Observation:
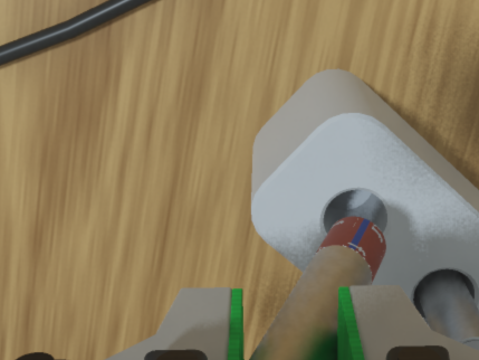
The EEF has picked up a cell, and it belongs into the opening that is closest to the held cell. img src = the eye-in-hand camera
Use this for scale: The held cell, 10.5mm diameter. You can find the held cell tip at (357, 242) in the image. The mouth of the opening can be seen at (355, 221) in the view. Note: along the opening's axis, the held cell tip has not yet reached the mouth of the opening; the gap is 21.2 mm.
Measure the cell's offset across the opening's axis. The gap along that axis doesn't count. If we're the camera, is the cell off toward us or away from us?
toward us
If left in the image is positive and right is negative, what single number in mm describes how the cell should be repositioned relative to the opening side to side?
-0.9 mm
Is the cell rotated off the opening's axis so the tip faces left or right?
right
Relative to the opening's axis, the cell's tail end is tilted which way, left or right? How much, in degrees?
left, 20°
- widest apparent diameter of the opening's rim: 65 px
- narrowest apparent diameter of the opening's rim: 58 px
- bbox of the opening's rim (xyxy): [323, 191, 387, 250]
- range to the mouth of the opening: 15.5 cm
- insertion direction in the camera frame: [-0.03, -0.35, 0.94]
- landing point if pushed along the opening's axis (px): (344, 196)
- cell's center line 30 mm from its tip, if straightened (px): (383, 338)
